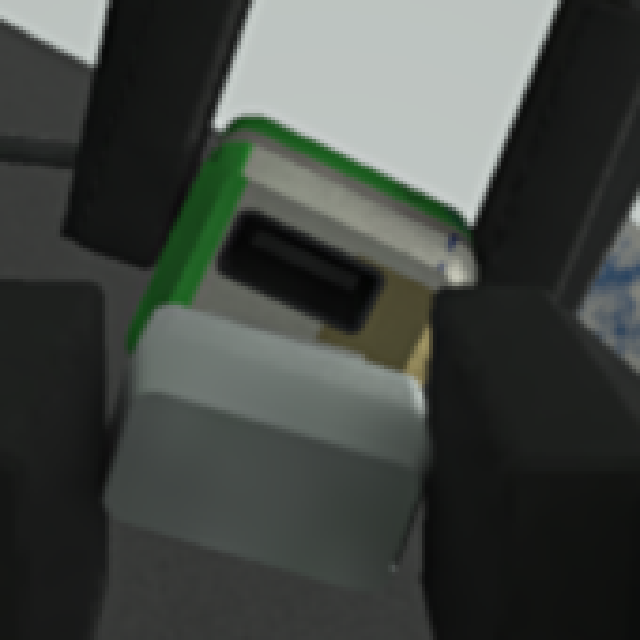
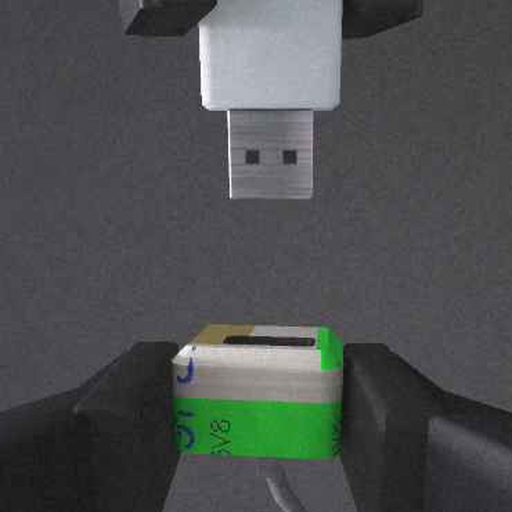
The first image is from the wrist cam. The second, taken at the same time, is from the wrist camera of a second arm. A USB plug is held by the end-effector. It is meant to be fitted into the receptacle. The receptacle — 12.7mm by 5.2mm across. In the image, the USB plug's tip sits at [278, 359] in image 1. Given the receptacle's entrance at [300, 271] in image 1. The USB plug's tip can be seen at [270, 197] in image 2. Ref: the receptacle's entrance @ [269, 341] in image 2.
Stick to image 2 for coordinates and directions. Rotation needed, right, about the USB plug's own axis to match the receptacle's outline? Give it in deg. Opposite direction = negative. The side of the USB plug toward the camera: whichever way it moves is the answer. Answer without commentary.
-8

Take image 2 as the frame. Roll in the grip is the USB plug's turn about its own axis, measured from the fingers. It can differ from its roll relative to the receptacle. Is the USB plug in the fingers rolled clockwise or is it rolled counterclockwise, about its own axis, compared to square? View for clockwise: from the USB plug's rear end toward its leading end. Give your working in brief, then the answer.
Across its leading end, its midline runs from [230, 197] to [311, 197]
Square in the fingers, that would run from [231, 198] to [308, 196]
So it's rolled about 16° clockwise
So: Clockwise

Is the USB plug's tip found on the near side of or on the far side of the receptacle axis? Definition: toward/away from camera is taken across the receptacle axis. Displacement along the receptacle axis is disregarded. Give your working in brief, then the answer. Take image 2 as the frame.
Image 2: leading end at [270, 197], receptacle at [269, 341]
Image 1: leading end at [278, 359], receptacle at [300, 271]
Let g be the gap along the axis, d the offset away from image 2's camera, and s the offset to the right in image 2
s ≈ 0.0 mm
In image 2 it looks 21.2 mm out along the axis: 0.98 g + 0.2 d = 21.2
In image 1 it looks 6.7 mm out along the axis: 0.26 g + 0.96 d - 0.11 s = 6.7
Solving: g = 21.4 mm, d = 1.2 mm
So: Far side

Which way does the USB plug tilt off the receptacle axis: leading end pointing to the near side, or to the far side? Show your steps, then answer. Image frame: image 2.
Leading end at [270, 197]
20 mm back along its center line: [269, 46]
If it were straight, that would be at [272, 48]
The difference has a component of 3.3 px to the near side
At about 1.78 px/mm, that's 3.3 / 1.78 = 1.9 mm
Its rear end leans asin(1.9 / 20) = 5° that way, so its leading end points to the far side
So: Far side

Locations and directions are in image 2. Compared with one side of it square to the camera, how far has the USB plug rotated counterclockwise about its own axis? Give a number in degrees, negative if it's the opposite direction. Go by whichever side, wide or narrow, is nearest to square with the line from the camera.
3
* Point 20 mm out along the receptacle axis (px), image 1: [284, 340]
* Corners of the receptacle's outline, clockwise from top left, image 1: [246, 213], [380, 277], [354, 329], [220, 266]
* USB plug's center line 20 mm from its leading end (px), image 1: [269, 430]
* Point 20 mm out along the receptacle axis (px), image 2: [270, 207]
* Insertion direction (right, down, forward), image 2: [-0.01, 0.97, 0.25]
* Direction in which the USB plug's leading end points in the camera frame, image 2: [0.00, 0.94, 0.34]
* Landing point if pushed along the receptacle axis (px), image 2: [269, 339]
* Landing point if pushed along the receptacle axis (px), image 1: [296, 283]

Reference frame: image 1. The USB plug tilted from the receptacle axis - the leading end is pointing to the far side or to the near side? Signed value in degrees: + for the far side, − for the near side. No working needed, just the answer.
5
